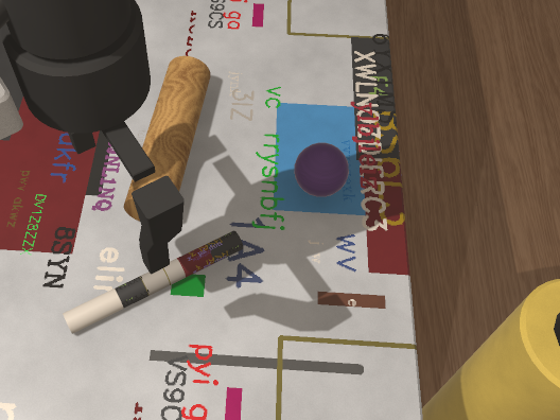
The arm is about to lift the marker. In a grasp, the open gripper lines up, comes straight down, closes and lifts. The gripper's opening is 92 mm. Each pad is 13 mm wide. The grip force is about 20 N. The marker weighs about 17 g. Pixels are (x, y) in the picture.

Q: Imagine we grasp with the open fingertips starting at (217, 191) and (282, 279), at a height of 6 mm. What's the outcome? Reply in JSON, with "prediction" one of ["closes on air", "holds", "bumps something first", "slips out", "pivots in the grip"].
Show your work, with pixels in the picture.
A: Way in: clear.
Between the pads: nothing. They close 4 mm to the side of it.
Answer: {"prediction": "closes on air"}
